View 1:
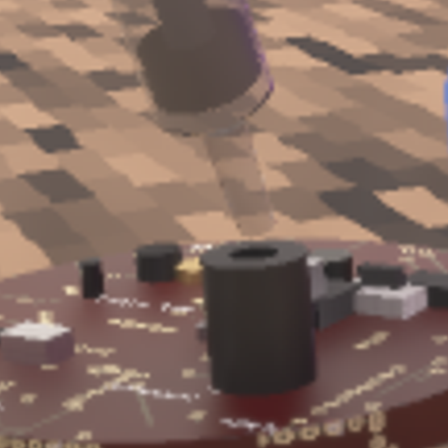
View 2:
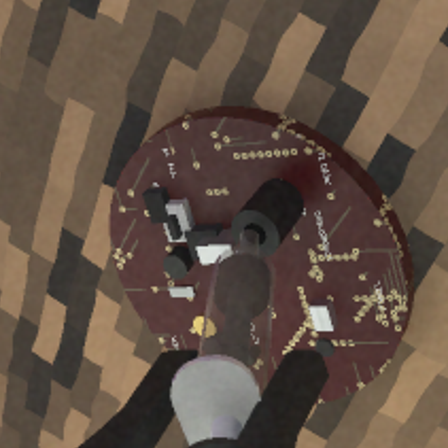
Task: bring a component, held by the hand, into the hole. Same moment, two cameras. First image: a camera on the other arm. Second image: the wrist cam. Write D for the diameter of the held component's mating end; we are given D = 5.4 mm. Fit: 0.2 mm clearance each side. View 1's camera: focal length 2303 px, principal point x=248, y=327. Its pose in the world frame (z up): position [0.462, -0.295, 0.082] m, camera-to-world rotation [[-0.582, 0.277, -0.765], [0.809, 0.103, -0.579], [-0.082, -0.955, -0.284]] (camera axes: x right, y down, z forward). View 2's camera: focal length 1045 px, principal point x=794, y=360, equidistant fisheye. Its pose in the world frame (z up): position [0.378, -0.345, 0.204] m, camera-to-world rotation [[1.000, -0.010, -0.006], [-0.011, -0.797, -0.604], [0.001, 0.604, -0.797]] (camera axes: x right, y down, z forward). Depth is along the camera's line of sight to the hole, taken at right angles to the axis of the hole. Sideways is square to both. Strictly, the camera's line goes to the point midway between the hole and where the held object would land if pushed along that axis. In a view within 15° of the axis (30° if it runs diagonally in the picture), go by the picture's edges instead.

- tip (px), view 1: x=257, y=226
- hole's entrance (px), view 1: x=253, y=253
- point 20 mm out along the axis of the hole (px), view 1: x=239, y=84
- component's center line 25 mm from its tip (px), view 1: x=193, y=42
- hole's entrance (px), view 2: x=254, y=234
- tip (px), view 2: x=249, y=237
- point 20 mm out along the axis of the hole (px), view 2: x=218, y=282
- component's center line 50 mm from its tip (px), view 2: x=233, y=358
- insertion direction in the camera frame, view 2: [0.00, -0.60, 0.80]
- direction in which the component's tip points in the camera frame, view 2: [-0.37, -0.55, 0.75]
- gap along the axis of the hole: 3.5 mm
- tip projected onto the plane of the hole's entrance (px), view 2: x=255, y=229
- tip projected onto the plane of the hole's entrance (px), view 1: x=259, y=255

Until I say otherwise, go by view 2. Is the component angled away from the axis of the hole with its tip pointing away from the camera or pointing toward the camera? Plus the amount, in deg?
away, 17°

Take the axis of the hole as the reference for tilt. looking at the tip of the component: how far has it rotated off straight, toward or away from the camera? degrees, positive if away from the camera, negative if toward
+17°

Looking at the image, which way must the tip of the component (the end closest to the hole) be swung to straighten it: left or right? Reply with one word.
right

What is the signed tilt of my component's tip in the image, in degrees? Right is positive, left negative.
-13°

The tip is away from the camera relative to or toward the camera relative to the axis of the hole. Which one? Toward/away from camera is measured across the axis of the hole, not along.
toward

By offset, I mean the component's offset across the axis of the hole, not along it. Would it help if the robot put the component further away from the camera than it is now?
Yes

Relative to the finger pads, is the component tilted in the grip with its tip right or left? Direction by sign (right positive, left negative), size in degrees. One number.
-22
